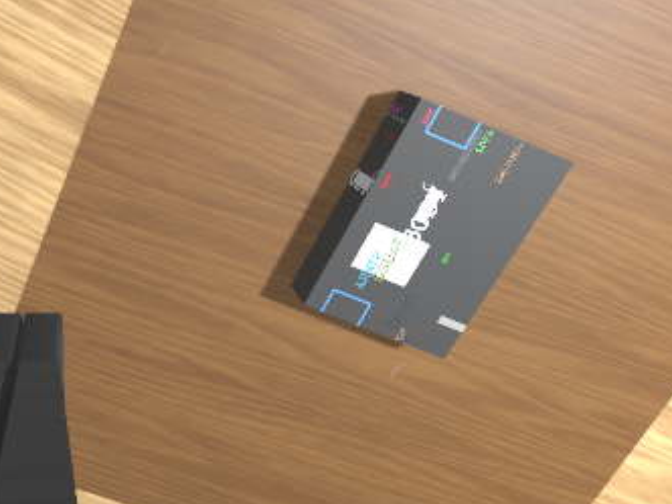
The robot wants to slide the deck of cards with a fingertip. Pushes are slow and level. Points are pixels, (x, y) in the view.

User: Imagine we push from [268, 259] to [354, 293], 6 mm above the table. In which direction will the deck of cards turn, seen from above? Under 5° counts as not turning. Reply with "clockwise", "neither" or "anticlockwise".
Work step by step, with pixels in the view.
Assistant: In the view, it goes mostly right.
The center of mass is at [422, 228]. Projected to the push's height, it's at [419, 225].
The push's line passes below the center of mass.
Pushing right, below the center of mass, turns it counterclockwise.
Answer: anticlockwise
